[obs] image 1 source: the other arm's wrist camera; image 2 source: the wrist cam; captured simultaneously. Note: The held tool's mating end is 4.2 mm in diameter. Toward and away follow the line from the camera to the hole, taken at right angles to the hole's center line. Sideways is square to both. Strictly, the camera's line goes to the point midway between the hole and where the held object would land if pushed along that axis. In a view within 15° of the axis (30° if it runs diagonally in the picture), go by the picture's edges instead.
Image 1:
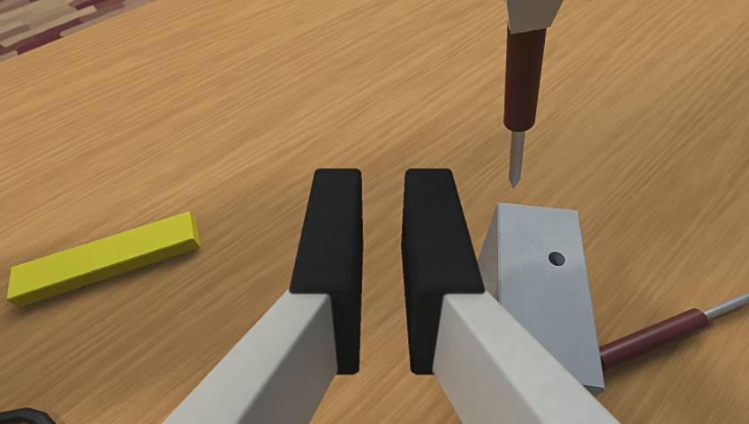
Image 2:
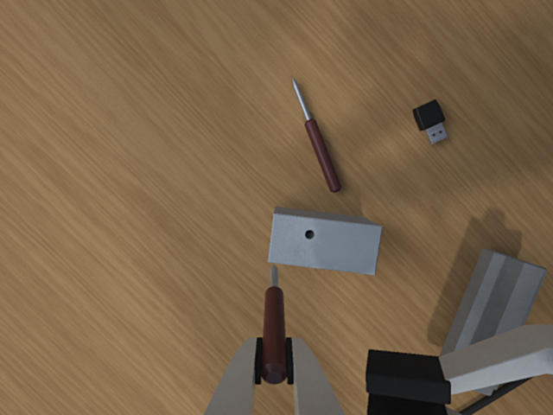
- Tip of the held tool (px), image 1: (513,187)
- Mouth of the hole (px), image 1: (556,258)
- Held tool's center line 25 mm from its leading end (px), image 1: (517,141)
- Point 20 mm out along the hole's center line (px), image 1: (576,229)
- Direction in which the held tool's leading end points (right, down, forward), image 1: [0.22, 0.55, 0.80]
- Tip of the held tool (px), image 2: (274,264)
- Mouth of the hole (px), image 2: (309,234)
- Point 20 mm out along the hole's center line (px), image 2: (312,240)
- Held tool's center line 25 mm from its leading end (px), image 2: (274,285)
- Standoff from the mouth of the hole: 14 mm
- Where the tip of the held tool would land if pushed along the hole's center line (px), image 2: (274,259)
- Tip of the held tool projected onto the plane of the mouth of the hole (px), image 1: (505,210)

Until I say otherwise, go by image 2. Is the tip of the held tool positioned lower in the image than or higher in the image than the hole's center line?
Lower

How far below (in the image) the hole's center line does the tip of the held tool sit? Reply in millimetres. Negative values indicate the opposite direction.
+16

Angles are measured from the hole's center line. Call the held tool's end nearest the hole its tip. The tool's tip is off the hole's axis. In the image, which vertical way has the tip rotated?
Up

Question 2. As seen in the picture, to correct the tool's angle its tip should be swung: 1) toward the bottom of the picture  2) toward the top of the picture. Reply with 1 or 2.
1

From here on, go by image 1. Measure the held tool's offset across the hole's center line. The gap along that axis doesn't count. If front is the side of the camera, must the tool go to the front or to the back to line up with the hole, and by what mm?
To the front, 11 mm.
